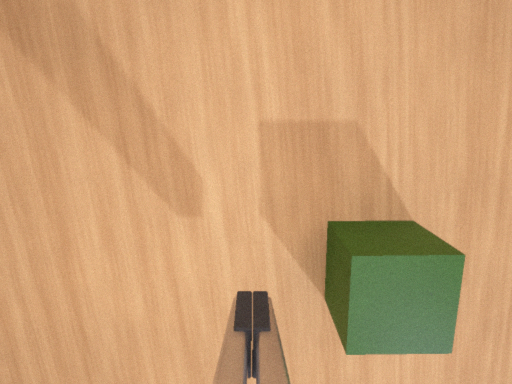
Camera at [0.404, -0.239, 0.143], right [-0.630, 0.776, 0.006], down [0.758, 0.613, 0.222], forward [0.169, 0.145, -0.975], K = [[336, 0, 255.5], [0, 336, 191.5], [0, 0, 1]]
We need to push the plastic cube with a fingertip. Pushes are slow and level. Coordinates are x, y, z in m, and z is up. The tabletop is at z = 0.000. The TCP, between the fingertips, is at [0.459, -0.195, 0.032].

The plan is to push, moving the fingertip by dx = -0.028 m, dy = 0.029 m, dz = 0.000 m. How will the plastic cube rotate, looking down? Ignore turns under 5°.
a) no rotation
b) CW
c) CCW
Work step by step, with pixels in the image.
The push goes from [252, 312] to [362, 304].
In the image, it goes mostly right.
The center of mass is at [383, 280]. Projected to the push's height, it's at [396, 297].
The push's line passes through the center of mass.
Pushing right, through the center of mass, slides it with almost no turn.
Answer: a
